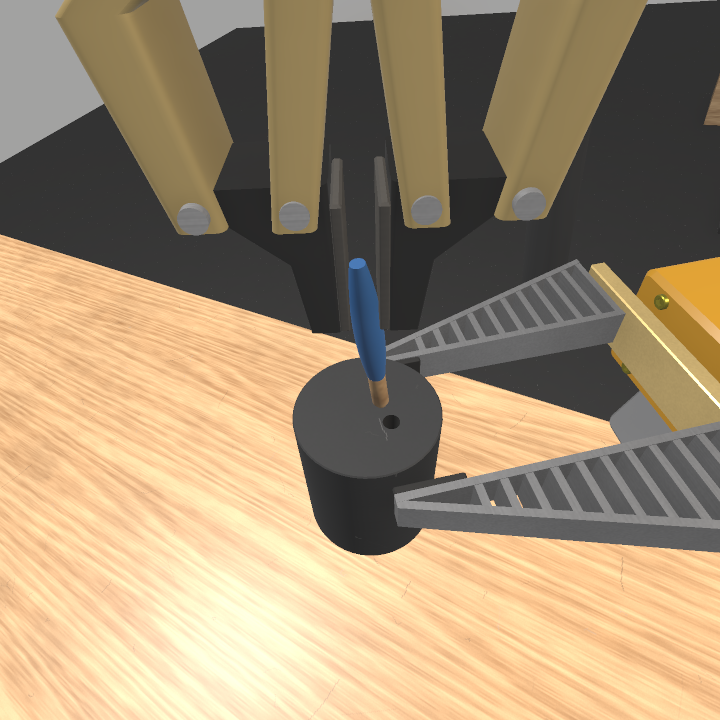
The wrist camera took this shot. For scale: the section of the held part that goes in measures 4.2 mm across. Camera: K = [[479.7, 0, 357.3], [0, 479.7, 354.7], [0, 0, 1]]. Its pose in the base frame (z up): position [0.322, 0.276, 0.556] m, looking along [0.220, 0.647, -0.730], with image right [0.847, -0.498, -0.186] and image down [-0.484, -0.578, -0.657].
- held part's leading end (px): [381, 403]
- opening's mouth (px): [391, 421]
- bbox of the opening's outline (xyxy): [382, 414, 400, 429]
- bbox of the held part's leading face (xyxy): [375, 398, 386, 408]
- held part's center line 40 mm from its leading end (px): [360, 284]
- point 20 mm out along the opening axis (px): [392, 373]
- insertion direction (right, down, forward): [0.04, 0.69, 0.72]
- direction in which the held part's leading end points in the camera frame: [0.13, 0.64, 0.75]
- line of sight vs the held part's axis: 35 degrees

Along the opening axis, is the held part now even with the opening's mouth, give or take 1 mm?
no
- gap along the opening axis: 11.9 mm
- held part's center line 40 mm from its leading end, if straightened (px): [380, 275]
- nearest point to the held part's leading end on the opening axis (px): [391, 394]
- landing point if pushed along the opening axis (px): [381, 430]

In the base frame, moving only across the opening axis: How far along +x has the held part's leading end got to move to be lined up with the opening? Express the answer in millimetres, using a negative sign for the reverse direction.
3.8

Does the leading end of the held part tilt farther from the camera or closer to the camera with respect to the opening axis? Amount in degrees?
farther, 3 degrees

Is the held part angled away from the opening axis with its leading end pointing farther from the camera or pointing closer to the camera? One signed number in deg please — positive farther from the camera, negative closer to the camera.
3

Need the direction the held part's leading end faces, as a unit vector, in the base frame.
[-0.03, 0.05, -1.00]

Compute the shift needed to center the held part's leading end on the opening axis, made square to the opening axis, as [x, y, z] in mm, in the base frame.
[3.8, 0.9, -0.5]

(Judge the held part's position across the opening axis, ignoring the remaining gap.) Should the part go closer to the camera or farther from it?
Farther

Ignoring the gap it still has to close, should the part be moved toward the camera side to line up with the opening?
No

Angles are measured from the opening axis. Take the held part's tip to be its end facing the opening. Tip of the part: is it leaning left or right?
Right.

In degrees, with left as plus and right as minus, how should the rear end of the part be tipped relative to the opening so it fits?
-5°
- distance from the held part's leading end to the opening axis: 4.0 mm
